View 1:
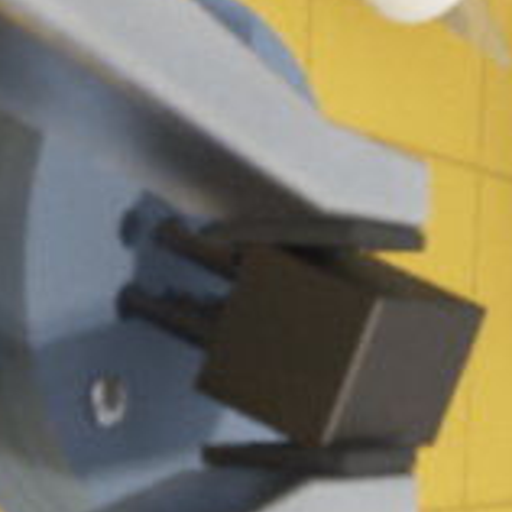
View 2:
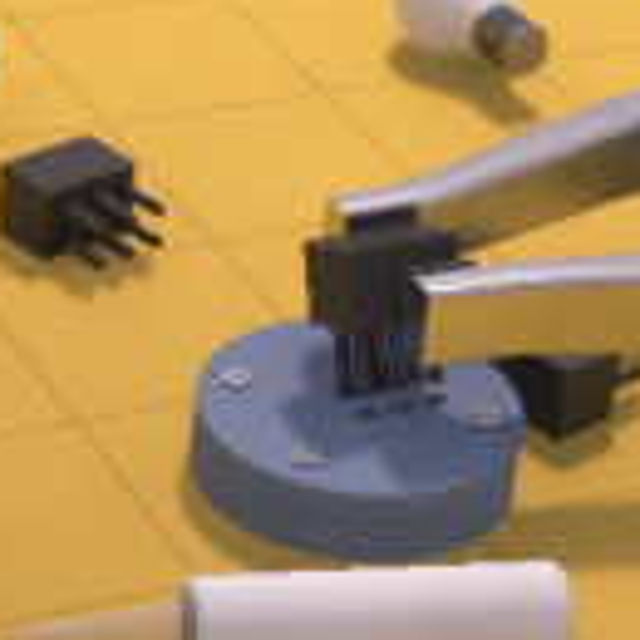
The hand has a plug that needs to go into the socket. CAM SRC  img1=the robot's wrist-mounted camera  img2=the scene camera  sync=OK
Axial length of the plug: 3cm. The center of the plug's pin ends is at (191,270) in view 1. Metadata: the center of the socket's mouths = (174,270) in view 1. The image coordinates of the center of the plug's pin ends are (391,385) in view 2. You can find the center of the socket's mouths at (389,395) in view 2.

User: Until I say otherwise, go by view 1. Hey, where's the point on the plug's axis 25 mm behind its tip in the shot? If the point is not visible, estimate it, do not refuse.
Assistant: (372,360)

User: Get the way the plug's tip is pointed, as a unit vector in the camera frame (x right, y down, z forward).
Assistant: [-0.85, -0.40, 0.36]

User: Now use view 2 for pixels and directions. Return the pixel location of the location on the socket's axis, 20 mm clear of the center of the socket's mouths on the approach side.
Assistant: (401,307)

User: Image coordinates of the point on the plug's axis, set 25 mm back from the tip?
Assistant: (381,260)

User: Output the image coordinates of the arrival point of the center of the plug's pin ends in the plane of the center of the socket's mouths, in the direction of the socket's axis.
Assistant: (389,395)

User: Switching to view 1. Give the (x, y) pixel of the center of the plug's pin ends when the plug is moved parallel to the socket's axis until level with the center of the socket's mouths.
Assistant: (174,270)

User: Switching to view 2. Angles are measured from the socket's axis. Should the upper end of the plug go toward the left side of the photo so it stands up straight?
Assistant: No

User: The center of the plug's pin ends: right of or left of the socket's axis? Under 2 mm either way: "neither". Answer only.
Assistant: neither

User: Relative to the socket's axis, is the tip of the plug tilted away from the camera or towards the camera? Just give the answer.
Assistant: towards

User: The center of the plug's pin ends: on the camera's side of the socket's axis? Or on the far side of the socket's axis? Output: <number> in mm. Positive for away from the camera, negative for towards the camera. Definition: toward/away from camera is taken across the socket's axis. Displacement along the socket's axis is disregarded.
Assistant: 0.0

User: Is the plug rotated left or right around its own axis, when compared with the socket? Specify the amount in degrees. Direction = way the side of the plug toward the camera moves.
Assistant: 0°

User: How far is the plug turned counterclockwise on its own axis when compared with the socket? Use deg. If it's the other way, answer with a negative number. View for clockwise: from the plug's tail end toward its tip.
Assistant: 0
